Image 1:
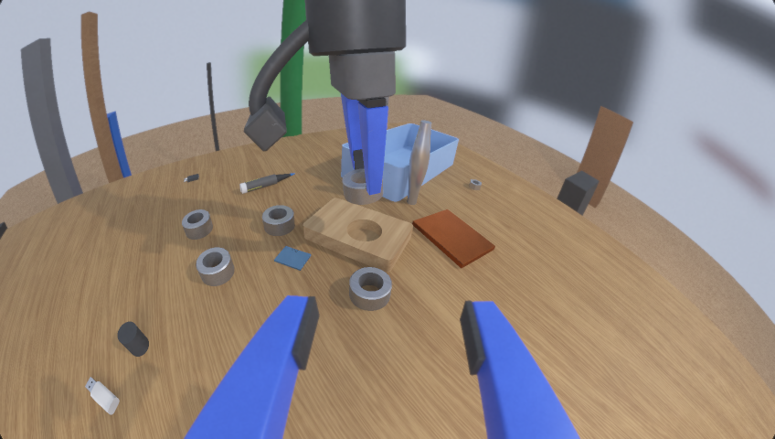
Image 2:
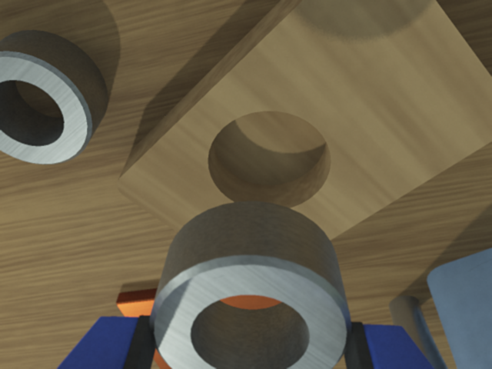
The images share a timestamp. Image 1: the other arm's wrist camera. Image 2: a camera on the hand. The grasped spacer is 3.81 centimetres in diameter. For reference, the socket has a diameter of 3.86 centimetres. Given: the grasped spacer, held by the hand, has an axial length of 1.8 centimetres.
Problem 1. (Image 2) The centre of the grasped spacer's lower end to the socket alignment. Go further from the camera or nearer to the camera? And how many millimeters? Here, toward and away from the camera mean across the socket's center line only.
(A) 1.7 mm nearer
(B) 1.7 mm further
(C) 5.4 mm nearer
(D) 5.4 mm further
D

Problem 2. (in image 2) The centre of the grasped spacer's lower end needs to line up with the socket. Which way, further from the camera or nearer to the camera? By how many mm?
Further, 5.4 mm

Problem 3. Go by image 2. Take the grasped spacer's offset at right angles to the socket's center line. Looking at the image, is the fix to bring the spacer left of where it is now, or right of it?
The fix is to bring it right.

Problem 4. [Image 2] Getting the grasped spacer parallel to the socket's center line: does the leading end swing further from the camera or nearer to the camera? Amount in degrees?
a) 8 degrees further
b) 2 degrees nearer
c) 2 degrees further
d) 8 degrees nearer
d

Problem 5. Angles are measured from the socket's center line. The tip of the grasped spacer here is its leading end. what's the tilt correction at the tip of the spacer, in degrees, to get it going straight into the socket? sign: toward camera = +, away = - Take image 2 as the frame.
+8°
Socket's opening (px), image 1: (364, 229)
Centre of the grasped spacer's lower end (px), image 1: (363, 193)
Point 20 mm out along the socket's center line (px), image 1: (365, 214)
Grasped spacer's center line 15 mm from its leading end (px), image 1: (362, 180)
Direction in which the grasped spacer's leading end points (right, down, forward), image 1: [0.02, 0.79, 0.61]
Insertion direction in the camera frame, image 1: [-0.11, 0.81, 0.58]
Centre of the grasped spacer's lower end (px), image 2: (251, 273)
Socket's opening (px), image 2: (268, 165)
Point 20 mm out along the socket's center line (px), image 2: (268, 207)
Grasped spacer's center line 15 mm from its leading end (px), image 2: (250, 326)
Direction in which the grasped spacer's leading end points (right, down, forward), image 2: [0.03, -0.51, 0.86]
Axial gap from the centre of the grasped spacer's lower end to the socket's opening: 48.6 mm
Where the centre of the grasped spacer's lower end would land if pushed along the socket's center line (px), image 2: (257, 150)
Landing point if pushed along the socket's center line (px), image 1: (360, 232)

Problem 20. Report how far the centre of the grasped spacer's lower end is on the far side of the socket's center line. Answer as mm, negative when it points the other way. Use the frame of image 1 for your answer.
-5.4
